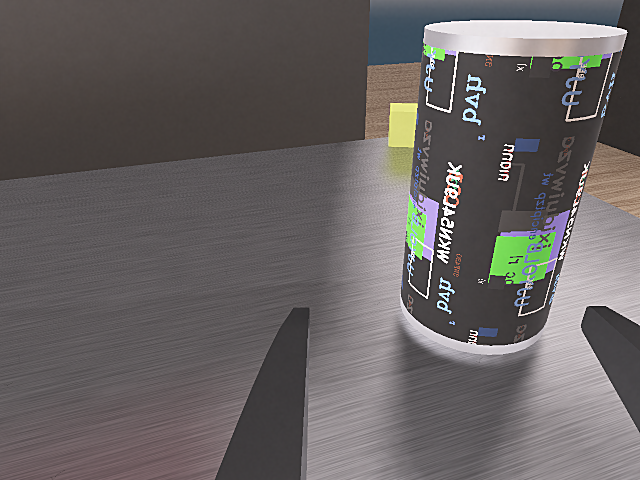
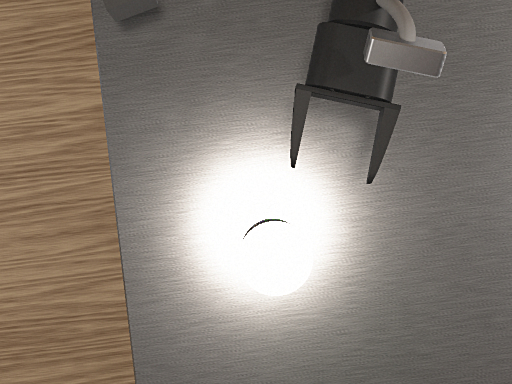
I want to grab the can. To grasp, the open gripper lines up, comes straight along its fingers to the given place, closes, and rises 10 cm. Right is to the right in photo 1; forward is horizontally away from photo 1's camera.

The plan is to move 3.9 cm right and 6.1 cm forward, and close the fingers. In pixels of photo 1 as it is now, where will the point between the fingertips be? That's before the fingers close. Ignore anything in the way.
(513, 213)

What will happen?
A finger catches its edge, and pushes it aside.
